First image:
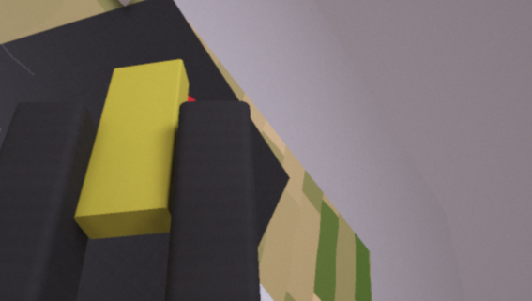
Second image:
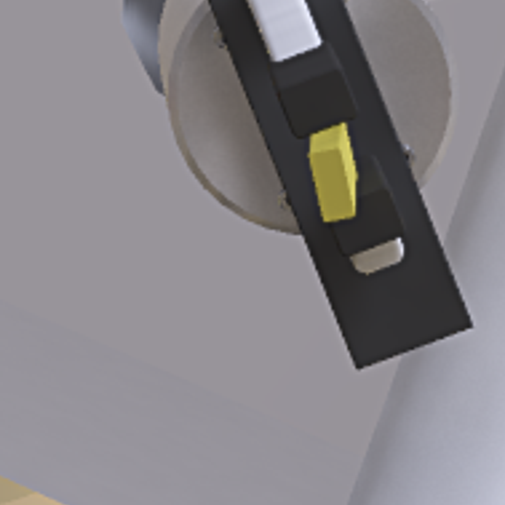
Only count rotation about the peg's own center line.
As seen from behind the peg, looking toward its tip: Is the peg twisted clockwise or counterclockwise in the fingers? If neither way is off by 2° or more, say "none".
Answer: Counterclockwise
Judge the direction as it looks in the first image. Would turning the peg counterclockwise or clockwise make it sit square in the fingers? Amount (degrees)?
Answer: 9° clockwise
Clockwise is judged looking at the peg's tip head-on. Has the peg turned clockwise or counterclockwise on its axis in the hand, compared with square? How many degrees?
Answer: 9° clockwise
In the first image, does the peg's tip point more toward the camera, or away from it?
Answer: Away
